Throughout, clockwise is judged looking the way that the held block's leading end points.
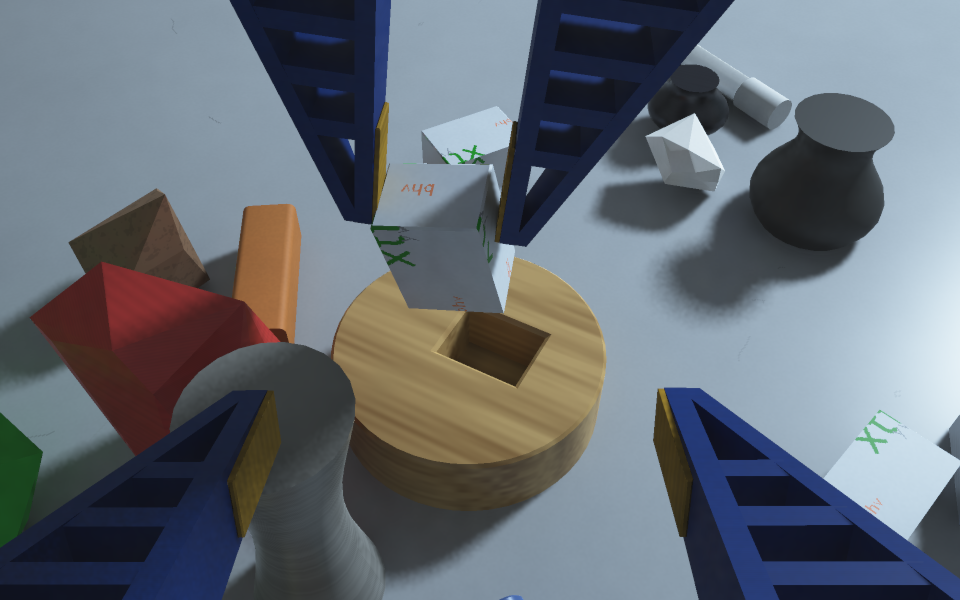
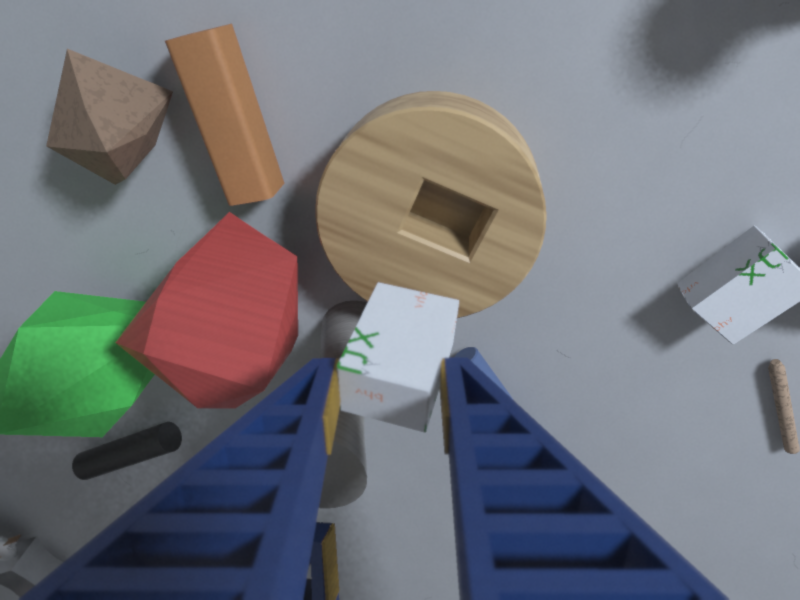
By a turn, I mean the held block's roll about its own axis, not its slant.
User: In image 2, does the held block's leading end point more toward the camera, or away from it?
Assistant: away
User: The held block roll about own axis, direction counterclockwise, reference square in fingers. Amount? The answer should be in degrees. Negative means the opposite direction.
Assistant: -3.3
